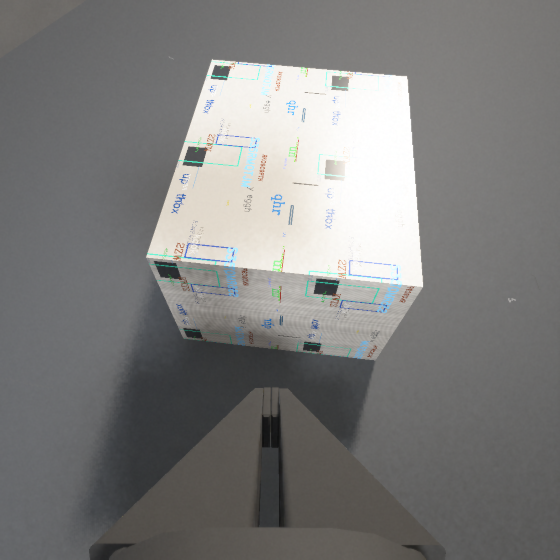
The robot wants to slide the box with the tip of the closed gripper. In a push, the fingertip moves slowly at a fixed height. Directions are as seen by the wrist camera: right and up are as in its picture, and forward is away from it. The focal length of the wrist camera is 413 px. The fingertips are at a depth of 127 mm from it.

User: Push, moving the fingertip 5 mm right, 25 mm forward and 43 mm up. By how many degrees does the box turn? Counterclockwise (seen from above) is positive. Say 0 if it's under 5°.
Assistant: 0
